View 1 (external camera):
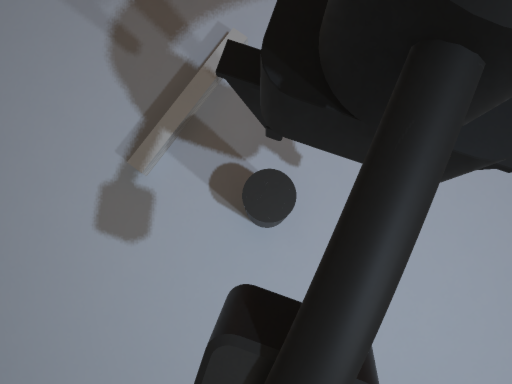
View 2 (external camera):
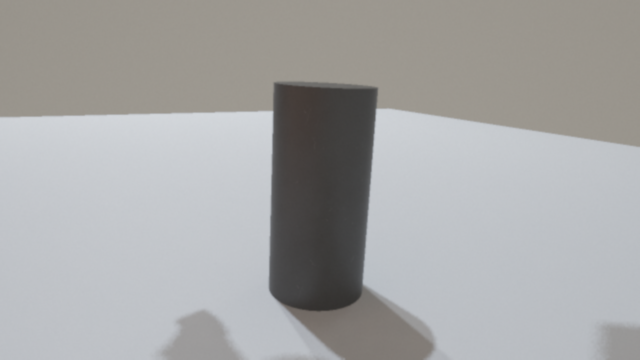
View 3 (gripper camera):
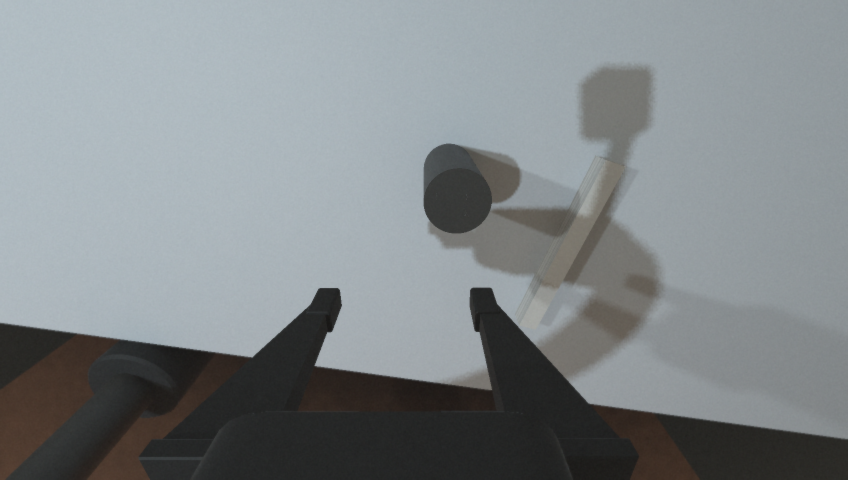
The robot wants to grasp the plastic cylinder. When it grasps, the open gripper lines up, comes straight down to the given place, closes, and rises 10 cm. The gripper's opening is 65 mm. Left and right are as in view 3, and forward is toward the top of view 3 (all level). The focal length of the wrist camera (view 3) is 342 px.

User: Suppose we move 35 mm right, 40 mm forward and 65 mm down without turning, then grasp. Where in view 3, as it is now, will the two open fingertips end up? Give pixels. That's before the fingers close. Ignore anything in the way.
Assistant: (413, 185) and (516, 184)

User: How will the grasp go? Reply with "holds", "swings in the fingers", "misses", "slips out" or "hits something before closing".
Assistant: holds

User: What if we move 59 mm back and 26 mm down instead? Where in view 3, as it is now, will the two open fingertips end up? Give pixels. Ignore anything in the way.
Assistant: (359, 351) and (459, 351)

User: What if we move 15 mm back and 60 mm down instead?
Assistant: (362, 266) and (457, 265)

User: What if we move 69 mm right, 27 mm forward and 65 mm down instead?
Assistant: (466, 205) and (566, 205)

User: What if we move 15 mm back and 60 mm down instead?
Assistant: (362, 266) and (457, 265)
